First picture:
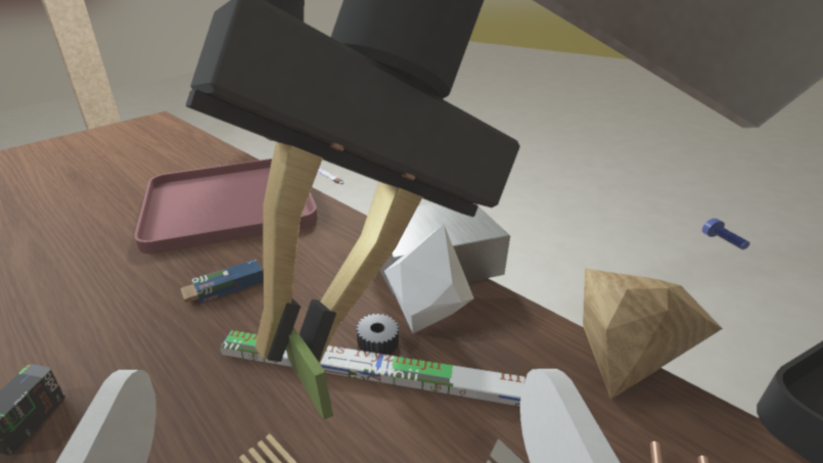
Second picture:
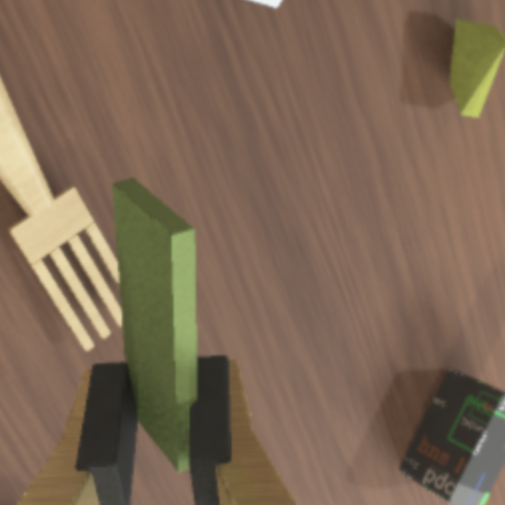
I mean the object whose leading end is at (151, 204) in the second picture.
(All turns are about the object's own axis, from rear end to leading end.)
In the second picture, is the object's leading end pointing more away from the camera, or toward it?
toward

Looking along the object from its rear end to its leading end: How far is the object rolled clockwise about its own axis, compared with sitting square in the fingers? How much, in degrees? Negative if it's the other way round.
31

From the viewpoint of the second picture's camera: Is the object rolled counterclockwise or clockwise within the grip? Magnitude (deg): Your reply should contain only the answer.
31° counterclockwise

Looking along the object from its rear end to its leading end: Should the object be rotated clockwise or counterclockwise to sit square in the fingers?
counterclockwise

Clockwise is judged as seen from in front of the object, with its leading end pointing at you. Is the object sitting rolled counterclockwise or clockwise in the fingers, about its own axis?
counterclockwise
